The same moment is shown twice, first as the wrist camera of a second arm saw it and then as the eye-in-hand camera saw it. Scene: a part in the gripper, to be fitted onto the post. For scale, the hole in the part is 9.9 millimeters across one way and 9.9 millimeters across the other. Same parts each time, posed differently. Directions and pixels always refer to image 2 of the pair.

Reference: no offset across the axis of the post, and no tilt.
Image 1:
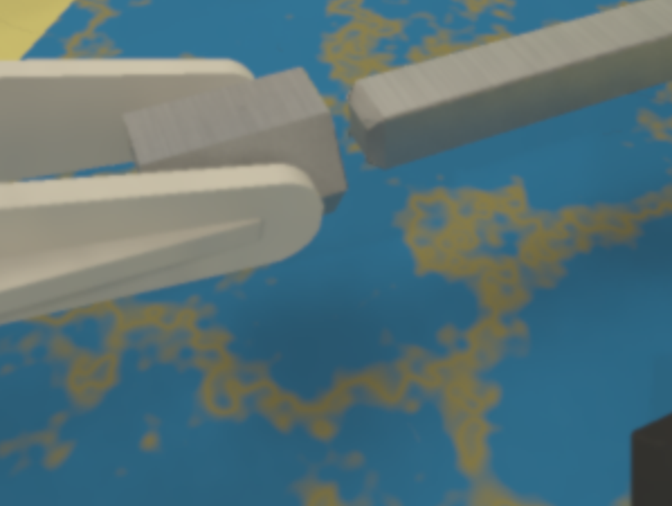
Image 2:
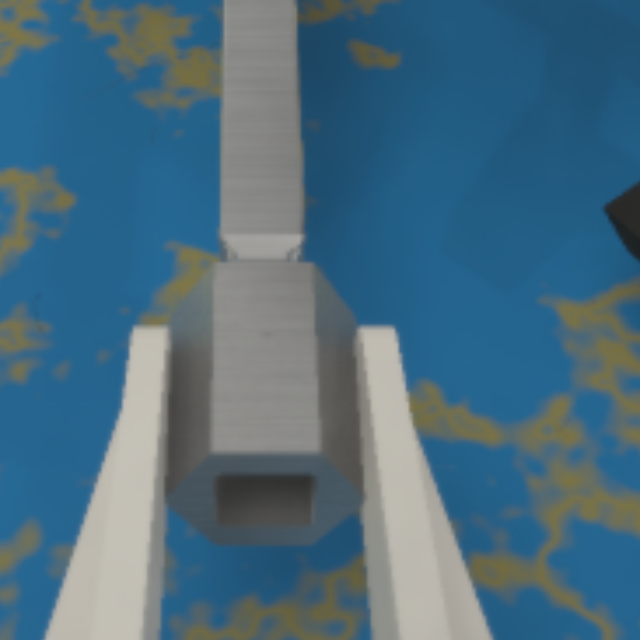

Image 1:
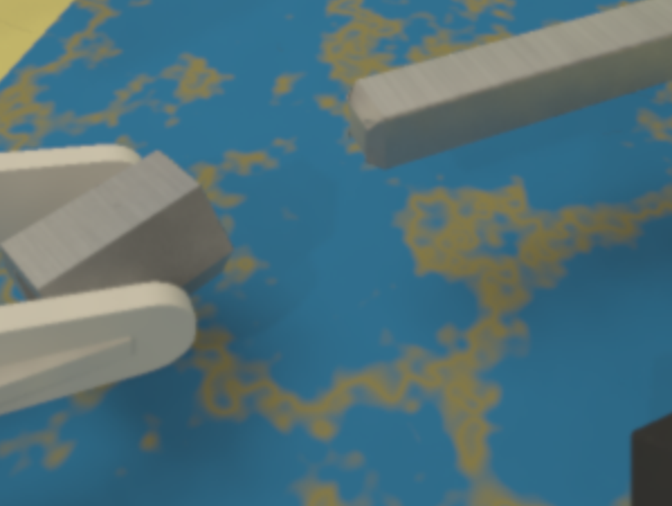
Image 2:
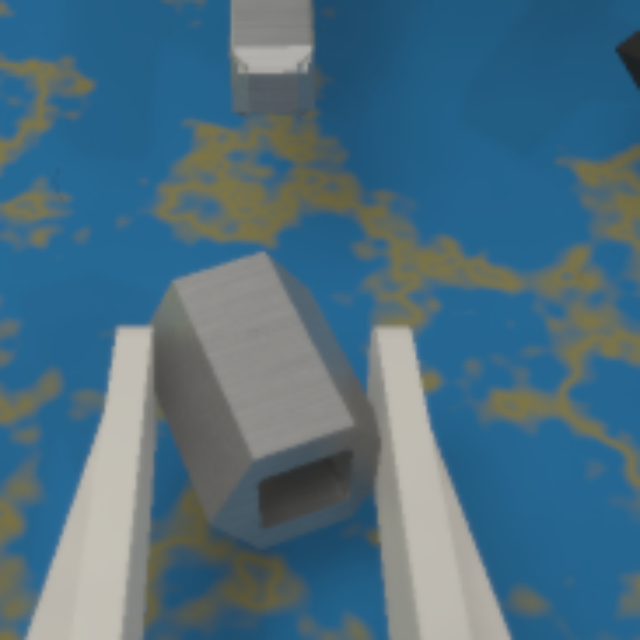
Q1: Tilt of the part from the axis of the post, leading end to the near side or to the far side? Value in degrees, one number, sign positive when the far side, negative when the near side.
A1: -2
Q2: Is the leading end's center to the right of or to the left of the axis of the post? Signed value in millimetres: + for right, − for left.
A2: -5.6
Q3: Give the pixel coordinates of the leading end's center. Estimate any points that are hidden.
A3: (223, 316)
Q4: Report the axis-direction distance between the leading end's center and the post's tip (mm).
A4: 23.2

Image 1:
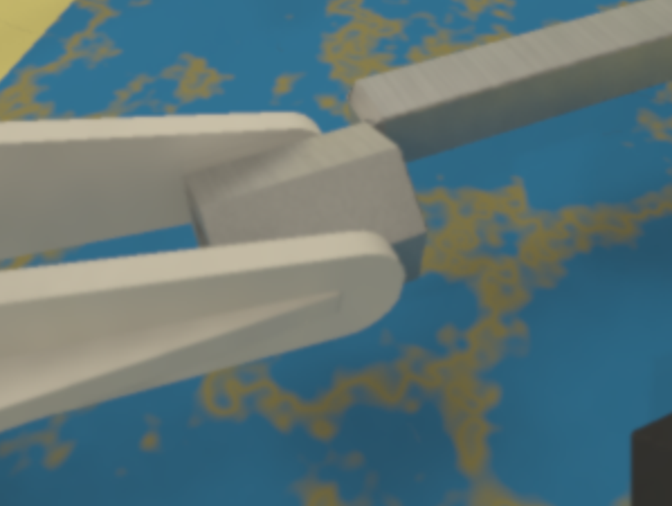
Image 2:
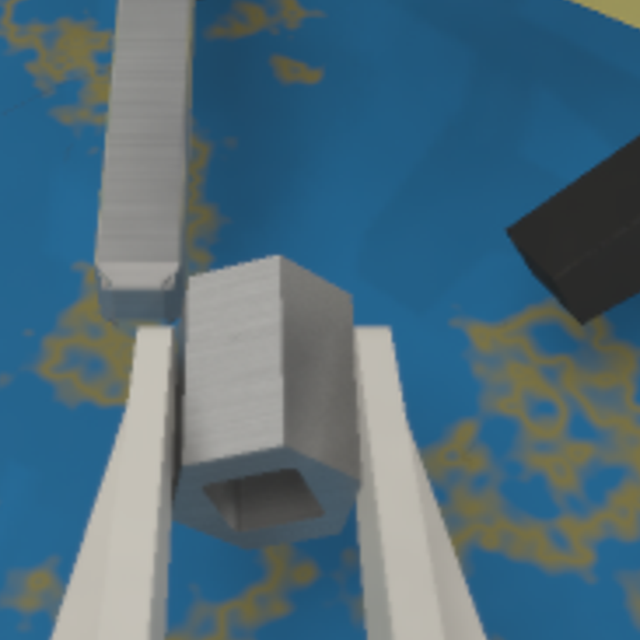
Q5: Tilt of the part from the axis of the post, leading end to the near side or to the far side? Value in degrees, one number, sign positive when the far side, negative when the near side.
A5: 0
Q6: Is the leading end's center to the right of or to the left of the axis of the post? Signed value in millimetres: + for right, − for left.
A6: 13.5
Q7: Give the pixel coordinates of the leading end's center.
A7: (262, 314)
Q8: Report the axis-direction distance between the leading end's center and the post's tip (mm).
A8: 0.9

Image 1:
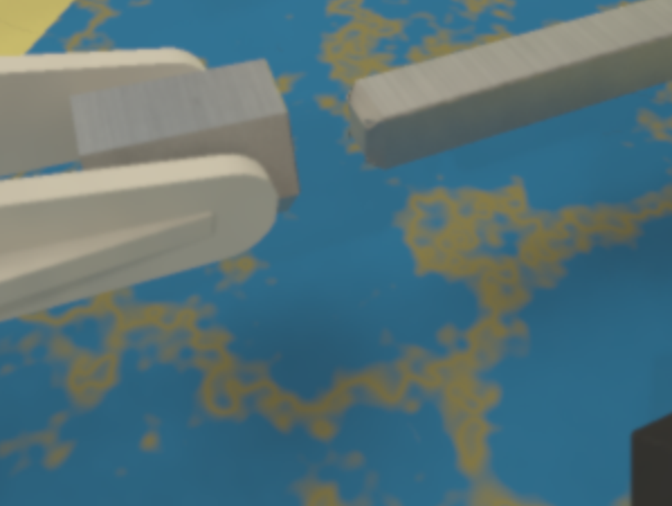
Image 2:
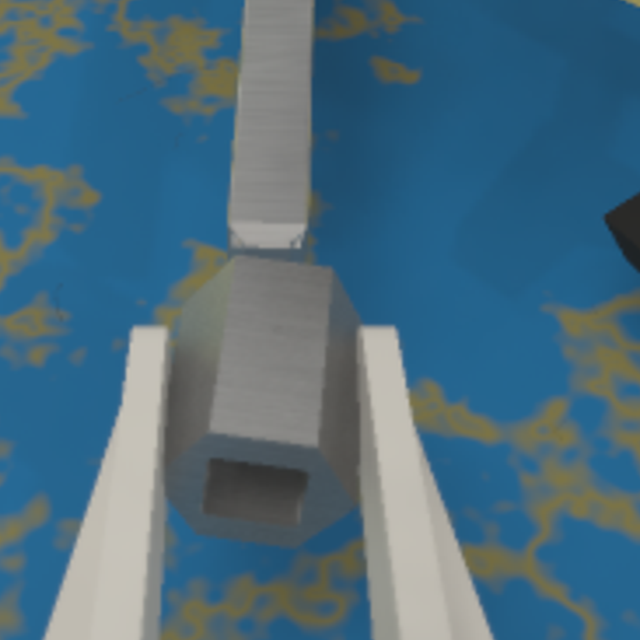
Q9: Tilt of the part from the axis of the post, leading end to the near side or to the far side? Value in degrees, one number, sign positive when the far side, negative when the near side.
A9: 2
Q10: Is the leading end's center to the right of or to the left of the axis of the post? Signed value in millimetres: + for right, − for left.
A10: 1.3
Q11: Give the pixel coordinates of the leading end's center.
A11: (275, 316)
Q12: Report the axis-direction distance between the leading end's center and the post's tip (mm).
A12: 11.4

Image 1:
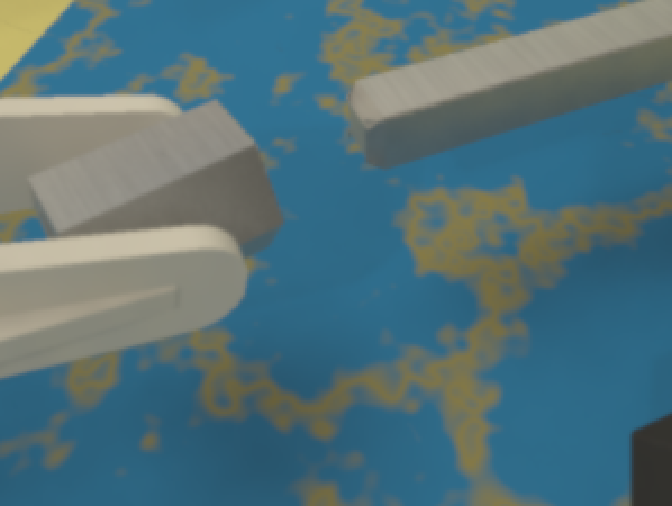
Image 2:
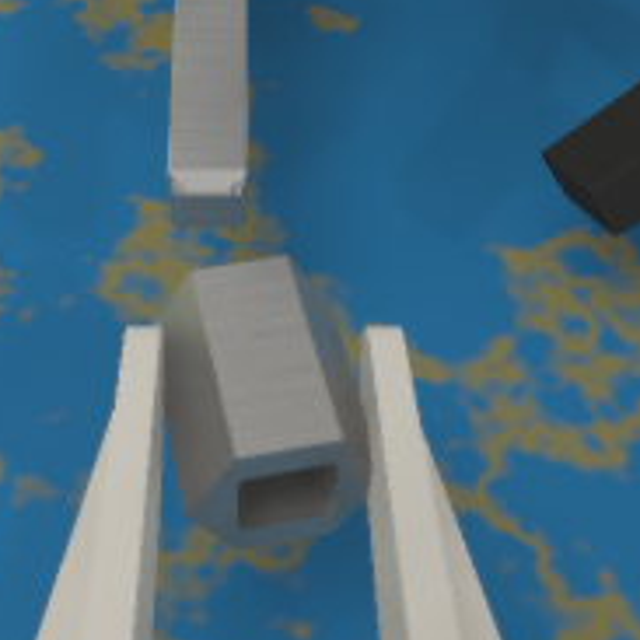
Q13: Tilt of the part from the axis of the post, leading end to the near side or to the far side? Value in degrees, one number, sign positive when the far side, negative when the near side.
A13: 0
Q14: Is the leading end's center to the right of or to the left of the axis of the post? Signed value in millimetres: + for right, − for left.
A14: 3.5
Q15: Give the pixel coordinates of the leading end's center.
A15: (238, 314)
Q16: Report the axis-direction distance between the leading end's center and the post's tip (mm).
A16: 16.9
